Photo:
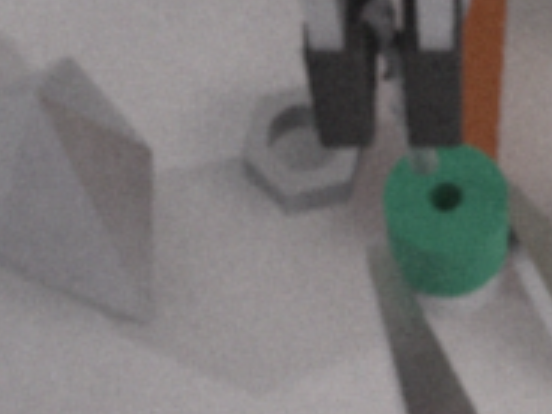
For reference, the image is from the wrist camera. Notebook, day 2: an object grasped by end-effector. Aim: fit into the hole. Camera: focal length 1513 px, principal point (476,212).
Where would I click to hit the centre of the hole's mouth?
(445,196)
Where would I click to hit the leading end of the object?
(424,163)
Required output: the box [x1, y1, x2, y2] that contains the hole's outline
[428, 181, 463, 211]
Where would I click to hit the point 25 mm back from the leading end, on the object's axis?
(407,107)
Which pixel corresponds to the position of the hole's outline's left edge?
(428,197)
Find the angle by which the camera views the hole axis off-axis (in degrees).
27.3
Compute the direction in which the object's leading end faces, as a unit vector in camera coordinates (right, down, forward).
[0.05, 0.25, 0.97]
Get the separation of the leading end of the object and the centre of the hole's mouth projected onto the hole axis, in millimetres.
3.3
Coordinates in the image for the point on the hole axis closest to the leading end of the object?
(445,185)
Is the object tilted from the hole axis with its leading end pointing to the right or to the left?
right
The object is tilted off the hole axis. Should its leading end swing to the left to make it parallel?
yes
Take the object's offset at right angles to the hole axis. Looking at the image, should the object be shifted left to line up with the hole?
No
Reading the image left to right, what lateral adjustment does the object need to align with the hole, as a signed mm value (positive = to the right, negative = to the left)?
+2.8 mm
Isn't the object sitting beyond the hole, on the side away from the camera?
Yes
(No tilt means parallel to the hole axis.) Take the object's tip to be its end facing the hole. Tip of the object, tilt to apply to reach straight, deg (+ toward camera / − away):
12.2°
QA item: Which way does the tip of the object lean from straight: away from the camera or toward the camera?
The tip leans 12.2° away from the camera.
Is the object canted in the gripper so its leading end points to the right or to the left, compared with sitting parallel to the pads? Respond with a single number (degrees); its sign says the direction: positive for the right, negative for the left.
3.0
